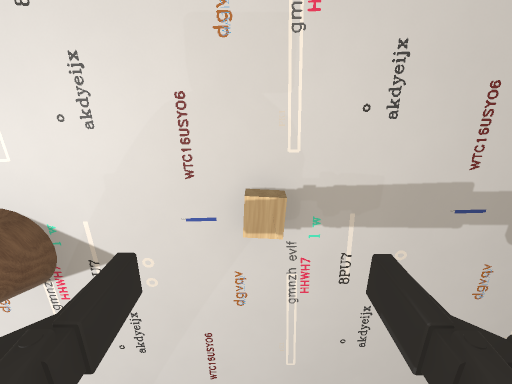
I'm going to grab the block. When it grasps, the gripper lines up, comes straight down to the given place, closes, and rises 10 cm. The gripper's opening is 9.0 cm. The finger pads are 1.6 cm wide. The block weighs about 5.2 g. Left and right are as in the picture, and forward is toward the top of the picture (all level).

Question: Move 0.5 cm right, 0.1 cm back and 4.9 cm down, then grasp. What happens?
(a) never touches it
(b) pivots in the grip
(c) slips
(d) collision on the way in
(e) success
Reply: a

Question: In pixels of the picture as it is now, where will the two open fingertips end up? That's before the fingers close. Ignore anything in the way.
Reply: [185, 222] and [342, 223]

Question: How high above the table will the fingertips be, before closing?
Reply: 1.7 cm
